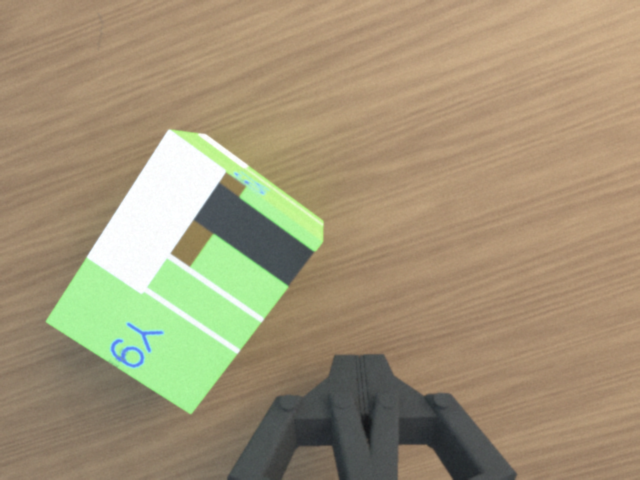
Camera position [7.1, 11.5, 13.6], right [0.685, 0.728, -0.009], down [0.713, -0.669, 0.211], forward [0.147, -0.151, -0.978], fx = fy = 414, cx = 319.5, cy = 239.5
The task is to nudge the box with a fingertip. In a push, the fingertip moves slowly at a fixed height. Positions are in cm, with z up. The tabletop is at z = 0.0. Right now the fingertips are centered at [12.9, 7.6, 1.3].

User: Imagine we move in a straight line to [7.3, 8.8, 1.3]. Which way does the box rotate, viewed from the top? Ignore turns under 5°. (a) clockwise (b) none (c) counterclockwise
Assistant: c

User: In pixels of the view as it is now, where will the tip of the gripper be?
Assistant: [264, 218]

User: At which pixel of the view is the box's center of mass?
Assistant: [198, 266]
